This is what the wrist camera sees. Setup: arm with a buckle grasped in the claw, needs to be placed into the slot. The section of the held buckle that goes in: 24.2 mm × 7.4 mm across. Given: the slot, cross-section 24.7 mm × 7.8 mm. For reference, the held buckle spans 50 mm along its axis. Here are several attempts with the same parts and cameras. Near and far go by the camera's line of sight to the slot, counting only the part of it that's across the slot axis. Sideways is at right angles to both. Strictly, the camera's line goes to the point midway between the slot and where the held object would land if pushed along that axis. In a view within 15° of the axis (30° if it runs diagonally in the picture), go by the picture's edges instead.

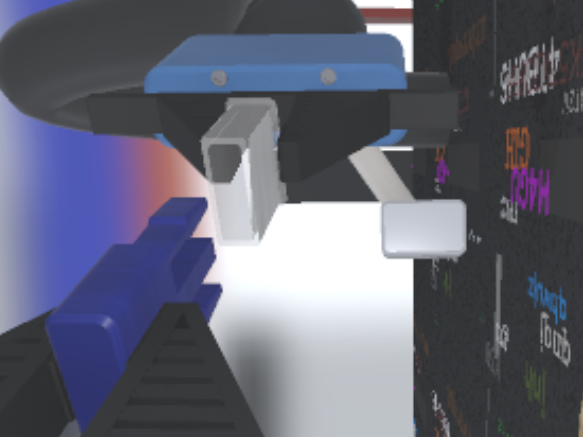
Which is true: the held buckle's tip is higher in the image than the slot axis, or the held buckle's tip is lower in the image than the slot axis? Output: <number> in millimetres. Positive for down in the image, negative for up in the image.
0.0
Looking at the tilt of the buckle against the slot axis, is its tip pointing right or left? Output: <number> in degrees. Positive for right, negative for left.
0
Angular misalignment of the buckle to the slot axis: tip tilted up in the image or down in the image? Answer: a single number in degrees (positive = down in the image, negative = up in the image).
0
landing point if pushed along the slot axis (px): (231, 194)
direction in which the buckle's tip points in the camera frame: [0.03, -0.53, 0.85]

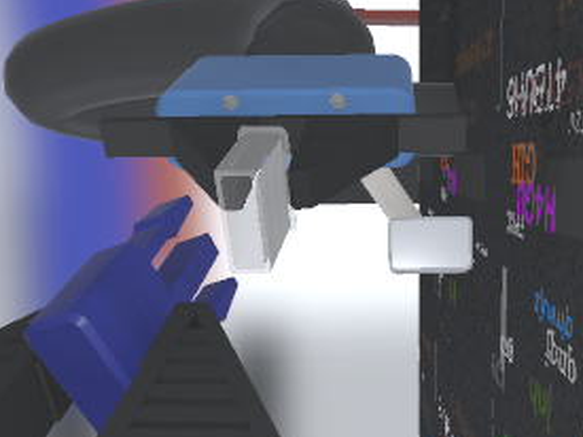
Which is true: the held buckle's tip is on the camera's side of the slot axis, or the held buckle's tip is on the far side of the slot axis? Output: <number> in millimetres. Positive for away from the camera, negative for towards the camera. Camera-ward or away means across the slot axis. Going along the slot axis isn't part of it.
-5.0
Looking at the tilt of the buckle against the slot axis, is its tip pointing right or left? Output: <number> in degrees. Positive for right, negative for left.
0
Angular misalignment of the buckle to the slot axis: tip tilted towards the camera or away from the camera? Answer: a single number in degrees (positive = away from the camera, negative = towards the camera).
0
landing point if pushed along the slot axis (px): (232, 195)
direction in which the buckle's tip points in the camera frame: [0.03, -0.53, 0.85]
